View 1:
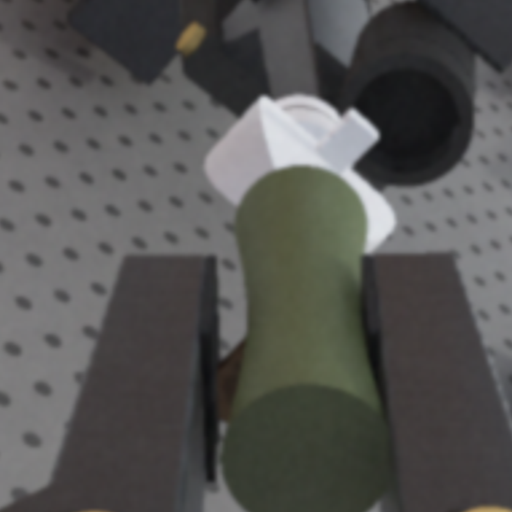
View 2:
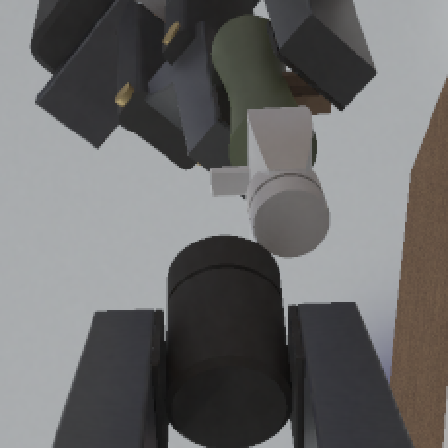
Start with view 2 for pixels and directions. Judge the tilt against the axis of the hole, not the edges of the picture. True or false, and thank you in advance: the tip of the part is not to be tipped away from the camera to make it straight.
False
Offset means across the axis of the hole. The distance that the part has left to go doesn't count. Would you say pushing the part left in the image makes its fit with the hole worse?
No
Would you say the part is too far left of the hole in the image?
No
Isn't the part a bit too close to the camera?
Yes
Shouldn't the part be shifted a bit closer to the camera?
No
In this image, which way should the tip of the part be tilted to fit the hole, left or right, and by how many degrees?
Left, 3 degrees
